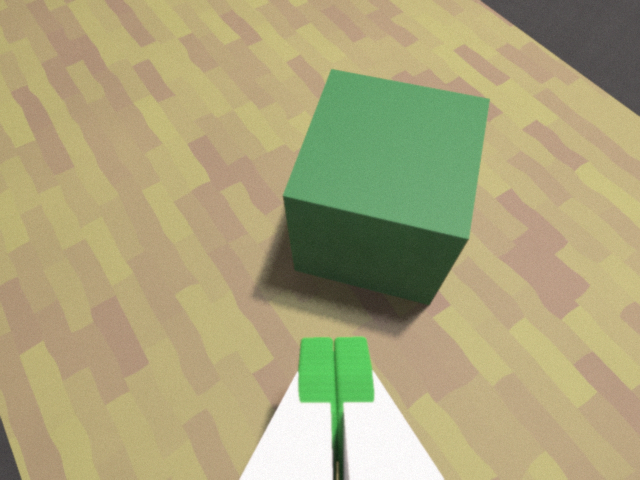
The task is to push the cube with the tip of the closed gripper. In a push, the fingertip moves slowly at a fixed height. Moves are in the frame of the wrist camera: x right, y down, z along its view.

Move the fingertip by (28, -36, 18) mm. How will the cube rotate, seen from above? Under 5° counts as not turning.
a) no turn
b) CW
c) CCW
c

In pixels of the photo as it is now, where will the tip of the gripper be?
(420, 238)

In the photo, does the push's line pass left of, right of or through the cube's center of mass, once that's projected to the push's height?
Right of it

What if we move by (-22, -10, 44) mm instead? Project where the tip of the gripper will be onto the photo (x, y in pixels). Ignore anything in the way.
(270, 308)

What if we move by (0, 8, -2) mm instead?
(334, 403)

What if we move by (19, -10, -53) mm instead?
(467, 404)
